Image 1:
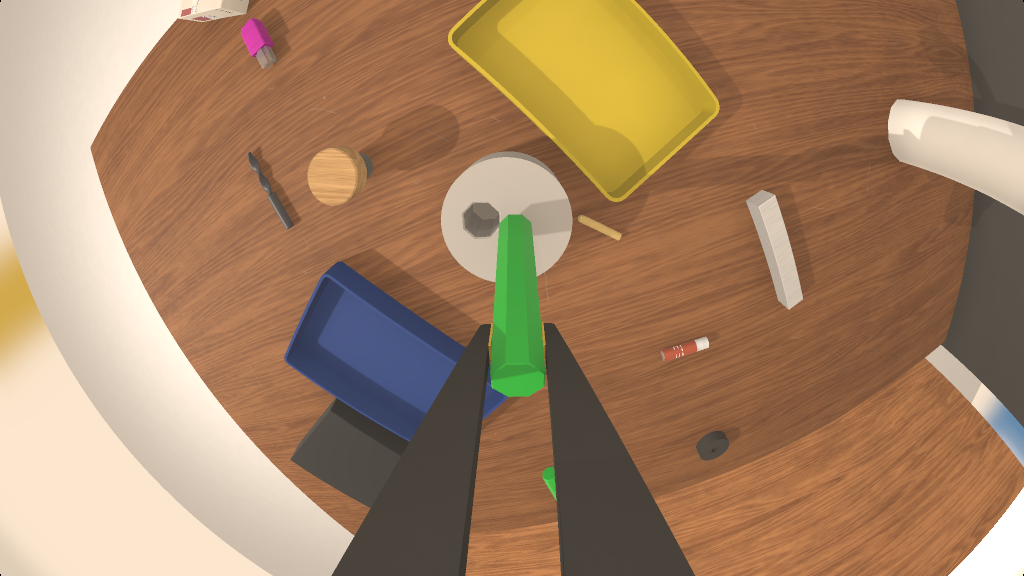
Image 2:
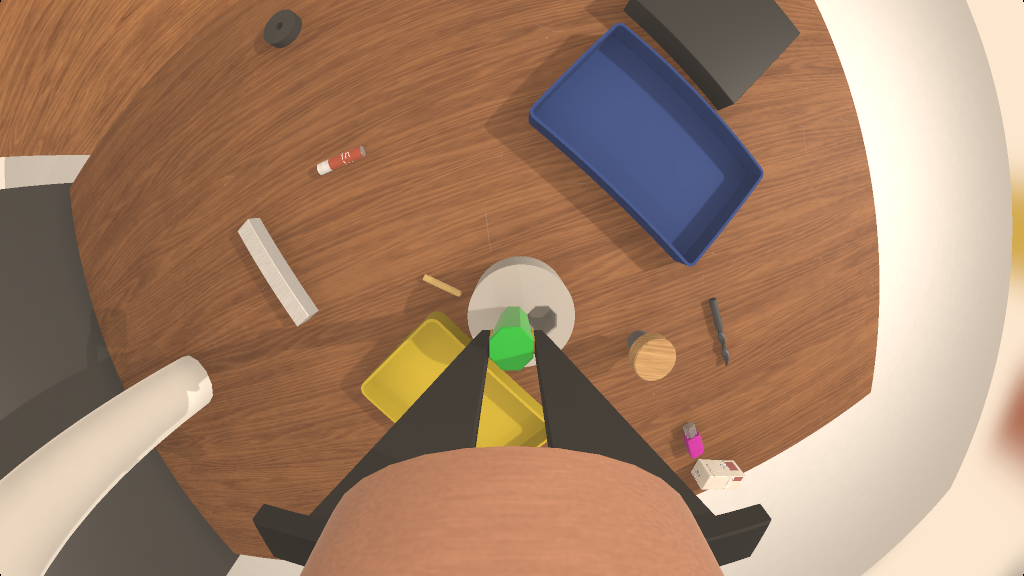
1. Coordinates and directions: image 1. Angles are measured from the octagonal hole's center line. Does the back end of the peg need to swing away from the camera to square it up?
No
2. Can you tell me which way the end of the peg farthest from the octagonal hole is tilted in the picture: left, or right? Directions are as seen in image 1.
Right
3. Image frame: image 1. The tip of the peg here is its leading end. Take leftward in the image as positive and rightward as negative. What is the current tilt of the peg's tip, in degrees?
3.6°
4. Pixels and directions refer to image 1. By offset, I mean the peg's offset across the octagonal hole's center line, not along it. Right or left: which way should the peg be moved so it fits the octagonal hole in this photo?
left
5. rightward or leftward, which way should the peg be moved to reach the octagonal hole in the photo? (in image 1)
leftward
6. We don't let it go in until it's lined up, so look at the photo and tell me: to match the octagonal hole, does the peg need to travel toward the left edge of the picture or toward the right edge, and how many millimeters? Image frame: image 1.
Toward the left edge, 20.2 mm
